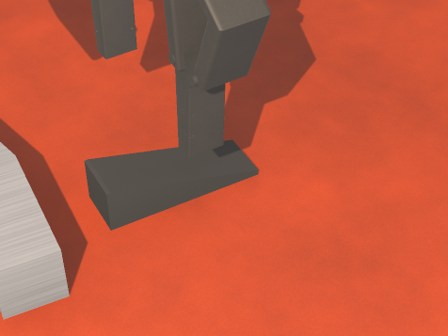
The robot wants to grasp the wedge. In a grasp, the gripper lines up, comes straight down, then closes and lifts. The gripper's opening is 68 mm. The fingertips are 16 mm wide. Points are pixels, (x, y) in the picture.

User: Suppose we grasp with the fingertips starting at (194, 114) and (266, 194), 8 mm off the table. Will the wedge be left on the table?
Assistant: Yes
